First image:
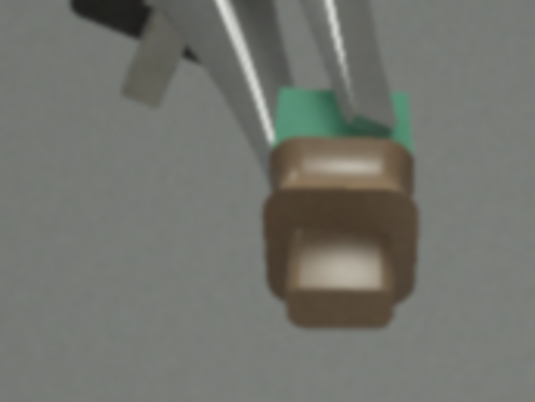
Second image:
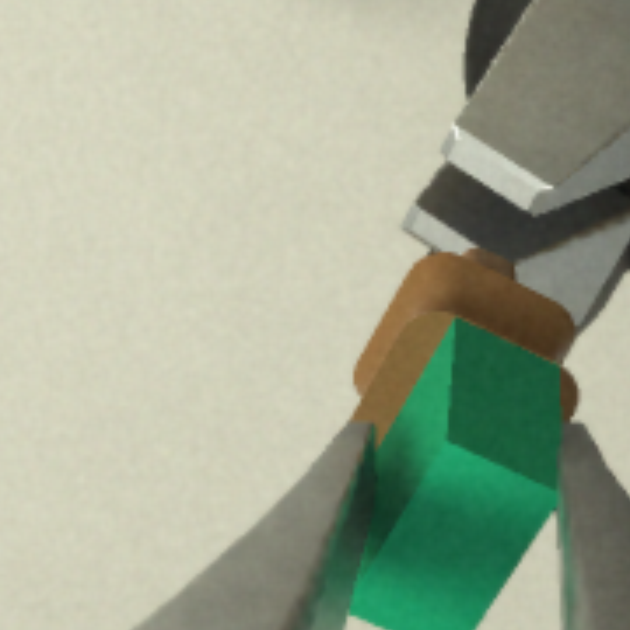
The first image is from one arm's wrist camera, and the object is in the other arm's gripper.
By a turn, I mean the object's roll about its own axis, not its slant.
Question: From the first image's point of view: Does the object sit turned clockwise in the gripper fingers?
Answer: No
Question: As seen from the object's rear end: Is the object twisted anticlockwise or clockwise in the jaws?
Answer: Clockwise
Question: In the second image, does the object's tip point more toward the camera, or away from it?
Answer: Away
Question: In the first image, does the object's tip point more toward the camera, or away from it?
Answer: Toward
